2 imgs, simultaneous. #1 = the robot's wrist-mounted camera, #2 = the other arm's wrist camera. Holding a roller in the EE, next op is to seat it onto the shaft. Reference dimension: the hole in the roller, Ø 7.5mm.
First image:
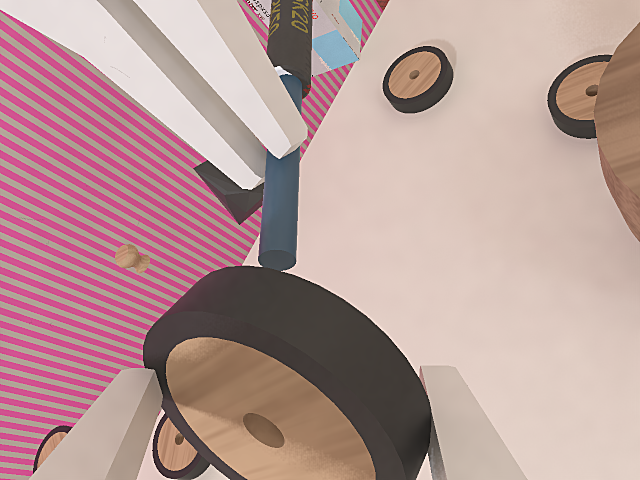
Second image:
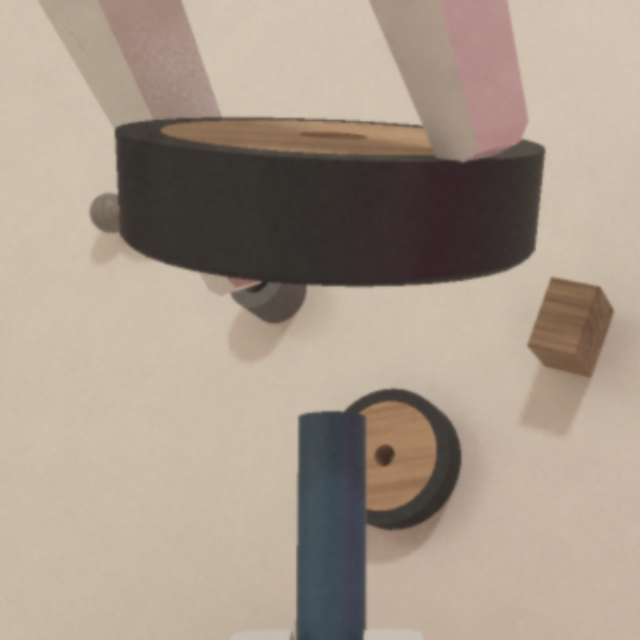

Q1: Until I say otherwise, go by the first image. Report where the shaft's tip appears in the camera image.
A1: (277, 260)

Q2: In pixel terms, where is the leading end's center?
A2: (300, 376)

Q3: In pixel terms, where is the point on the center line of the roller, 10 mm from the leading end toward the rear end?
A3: (268, 423)

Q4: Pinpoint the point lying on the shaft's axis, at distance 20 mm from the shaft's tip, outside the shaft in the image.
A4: (271, 362)

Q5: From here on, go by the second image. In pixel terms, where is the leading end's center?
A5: (330, 239)

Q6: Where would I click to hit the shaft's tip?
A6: (332, 417)

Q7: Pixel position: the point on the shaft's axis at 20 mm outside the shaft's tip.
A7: (333, 234)

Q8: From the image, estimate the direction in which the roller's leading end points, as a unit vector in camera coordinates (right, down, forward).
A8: [-0.05, 0.94, 0.35]

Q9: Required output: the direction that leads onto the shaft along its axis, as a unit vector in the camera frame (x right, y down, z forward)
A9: [0.01, 0.98, -0.19]

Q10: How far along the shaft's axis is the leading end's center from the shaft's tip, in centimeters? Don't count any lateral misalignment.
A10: 2.14 cm

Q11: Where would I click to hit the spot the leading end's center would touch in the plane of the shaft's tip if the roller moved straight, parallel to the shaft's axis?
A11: (329, 425)

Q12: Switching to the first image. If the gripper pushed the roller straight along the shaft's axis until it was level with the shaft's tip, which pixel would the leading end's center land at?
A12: (303, 268)

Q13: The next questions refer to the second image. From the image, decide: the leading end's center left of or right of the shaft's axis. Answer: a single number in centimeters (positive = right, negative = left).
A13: -0.03

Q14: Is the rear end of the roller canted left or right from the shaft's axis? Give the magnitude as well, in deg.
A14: Right, 1°

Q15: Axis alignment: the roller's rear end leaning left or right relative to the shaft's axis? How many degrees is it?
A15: Right, 1°

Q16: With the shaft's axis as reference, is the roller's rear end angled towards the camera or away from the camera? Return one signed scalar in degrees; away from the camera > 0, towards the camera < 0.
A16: -32

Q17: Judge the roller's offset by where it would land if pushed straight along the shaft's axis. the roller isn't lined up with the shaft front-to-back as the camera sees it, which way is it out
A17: back, away from the camera

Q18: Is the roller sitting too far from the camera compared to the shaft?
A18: Yes

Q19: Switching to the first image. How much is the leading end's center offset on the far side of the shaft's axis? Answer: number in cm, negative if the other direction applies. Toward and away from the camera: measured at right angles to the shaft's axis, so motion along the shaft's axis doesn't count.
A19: 0.21

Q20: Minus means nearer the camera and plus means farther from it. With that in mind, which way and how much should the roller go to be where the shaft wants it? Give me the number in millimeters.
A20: -2.1 mm
